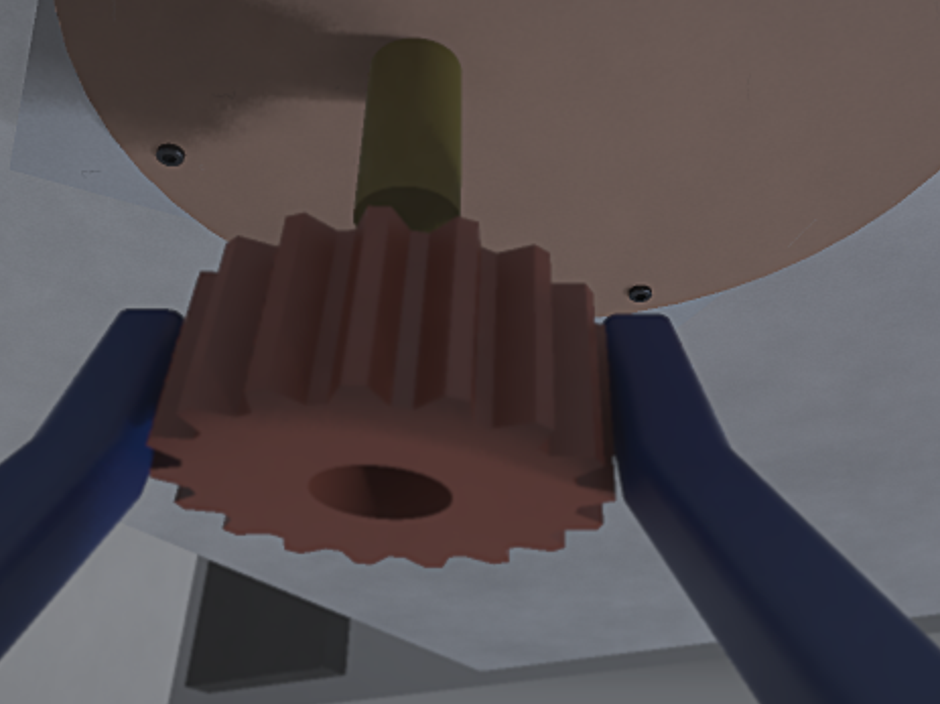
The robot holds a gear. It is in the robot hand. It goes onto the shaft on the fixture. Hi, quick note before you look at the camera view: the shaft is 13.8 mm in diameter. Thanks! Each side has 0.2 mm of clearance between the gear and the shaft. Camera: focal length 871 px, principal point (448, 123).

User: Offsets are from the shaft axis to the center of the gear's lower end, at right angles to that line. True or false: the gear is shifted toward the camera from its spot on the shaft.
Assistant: True
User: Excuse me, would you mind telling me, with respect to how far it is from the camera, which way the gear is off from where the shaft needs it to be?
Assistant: Too near the camera
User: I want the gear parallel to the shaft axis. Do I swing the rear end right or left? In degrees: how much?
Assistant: right, 3°
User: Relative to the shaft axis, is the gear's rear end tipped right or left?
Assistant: left
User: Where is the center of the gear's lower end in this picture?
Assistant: (398, 331)
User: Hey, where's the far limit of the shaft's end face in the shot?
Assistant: (405, 251)
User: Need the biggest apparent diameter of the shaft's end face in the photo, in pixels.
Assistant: 108 px
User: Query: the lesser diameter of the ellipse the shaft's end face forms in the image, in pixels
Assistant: 65 px
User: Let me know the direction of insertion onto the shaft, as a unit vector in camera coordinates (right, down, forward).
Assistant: [0.01, -0.73, 0.69]
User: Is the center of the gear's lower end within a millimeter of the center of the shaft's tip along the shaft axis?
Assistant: no
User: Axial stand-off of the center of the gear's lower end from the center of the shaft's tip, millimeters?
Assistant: 17.6 mm
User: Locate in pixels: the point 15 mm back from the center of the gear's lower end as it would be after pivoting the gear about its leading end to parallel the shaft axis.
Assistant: (390, 466)
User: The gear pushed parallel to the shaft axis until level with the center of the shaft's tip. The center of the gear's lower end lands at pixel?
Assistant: (406, 206)
